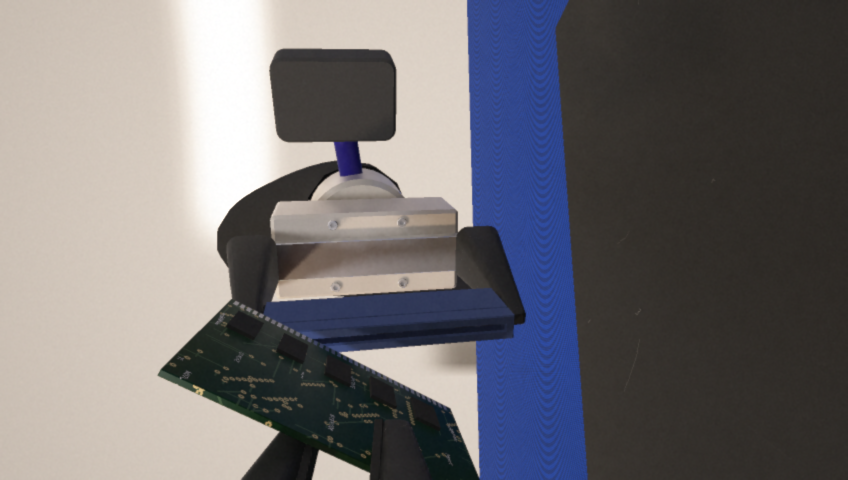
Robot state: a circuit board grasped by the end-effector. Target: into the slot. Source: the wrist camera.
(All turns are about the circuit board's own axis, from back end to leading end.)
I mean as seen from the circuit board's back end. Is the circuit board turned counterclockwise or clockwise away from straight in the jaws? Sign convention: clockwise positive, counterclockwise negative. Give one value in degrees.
30

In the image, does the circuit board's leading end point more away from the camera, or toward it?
Away
